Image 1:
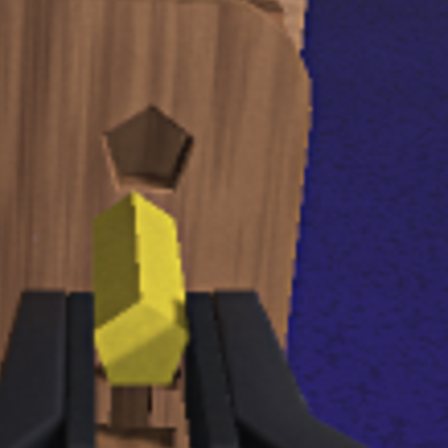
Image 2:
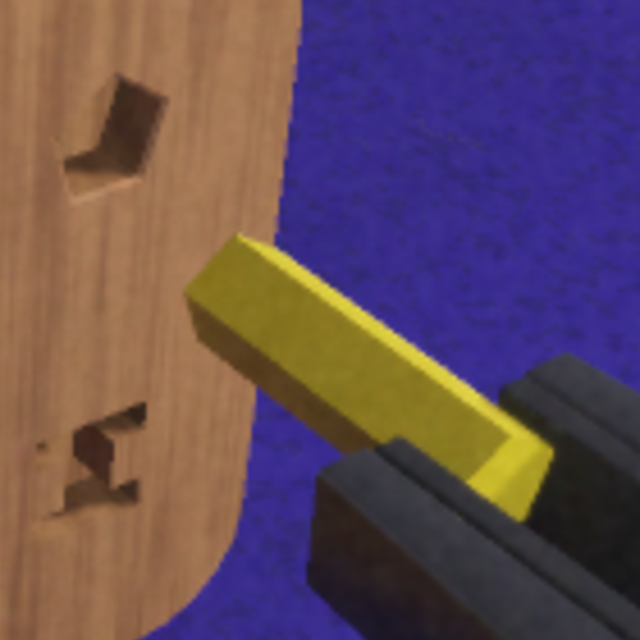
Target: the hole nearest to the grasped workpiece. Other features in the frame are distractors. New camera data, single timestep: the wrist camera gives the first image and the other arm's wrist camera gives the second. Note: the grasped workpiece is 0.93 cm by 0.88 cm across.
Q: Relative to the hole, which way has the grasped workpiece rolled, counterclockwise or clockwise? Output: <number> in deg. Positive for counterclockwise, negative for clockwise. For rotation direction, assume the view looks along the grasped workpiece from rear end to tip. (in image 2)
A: 3
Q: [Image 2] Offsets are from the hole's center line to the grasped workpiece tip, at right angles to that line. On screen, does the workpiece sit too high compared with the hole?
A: No
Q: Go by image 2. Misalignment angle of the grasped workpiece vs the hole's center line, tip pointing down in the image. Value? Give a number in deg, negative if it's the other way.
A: -1
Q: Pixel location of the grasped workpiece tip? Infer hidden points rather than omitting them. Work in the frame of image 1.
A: [133, 232]
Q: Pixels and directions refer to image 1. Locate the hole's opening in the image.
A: [148, 153]
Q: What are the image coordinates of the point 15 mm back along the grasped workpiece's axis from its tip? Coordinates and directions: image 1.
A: [136, 285]
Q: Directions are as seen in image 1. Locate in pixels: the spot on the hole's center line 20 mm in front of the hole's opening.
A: [155, 209]
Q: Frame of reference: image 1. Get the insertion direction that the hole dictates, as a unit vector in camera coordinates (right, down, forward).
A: [0.00, -0.41, 0.91]
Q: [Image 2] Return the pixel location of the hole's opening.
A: [110, 140]
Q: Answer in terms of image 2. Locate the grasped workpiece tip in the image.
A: [229, 286]
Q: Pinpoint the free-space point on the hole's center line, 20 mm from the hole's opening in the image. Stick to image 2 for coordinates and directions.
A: [267, 248]
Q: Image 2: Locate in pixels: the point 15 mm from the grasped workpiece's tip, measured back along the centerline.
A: [359, 383]
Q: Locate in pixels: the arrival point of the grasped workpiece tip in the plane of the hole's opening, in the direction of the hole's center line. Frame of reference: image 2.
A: [86, 183]
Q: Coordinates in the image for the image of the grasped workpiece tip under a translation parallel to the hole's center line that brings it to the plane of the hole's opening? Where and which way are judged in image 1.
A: [128, 178]
